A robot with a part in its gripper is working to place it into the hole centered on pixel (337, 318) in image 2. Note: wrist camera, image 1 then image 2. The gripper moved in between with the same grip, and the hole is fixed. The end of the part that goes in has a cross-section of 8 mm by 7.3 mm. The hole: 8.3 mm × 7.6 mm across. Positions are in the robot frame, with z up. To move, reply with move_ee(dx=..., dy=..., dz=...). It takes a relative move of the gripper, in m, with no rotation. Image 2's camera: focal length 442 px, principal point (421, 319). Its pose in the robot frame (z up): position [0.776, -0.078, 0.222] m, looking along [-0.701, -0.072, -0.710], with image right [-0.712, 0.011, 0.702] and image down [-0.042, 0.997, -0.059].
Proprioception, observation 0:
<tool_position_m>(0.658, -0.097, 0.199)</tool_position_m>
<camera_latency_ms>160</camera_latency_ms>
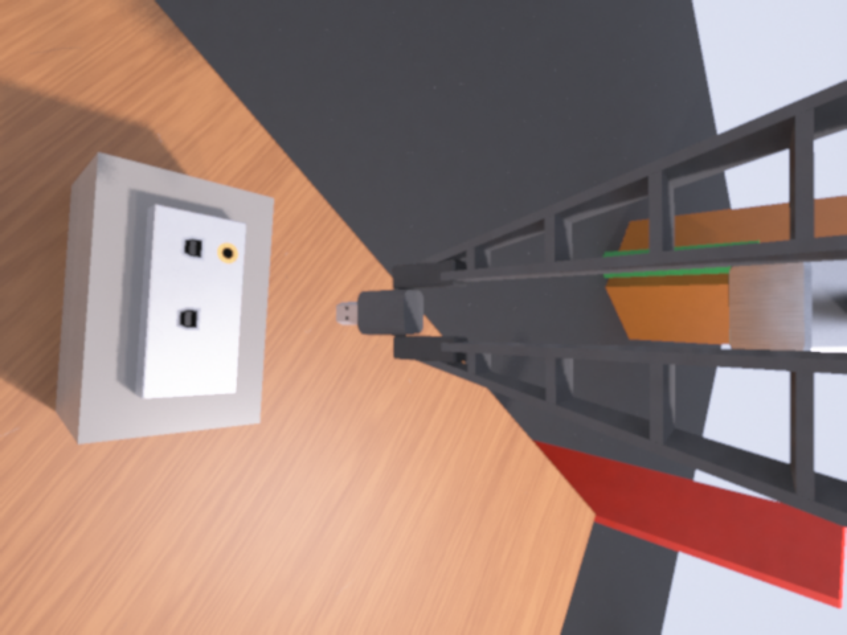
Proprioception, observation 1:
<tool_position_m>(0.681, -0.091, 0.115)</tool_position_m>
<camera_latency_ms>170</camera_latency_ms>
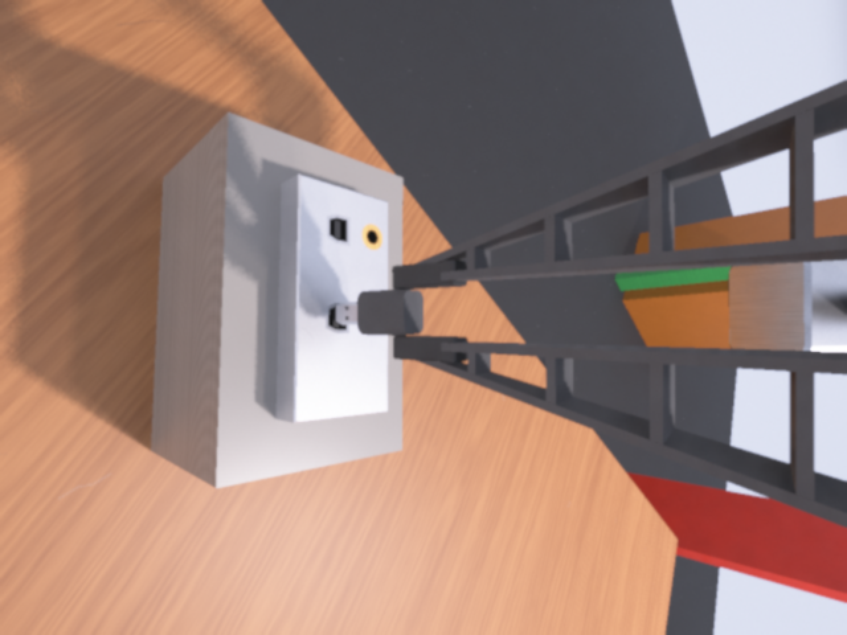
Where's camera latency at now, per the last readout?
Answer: 170 ms
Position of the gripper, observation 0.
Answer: (0.658, -0.097, 0.199)
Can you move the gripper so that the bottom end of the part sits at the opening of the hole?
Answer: move_ee(dx=0.002, dy=0.002, dz=-0.001)
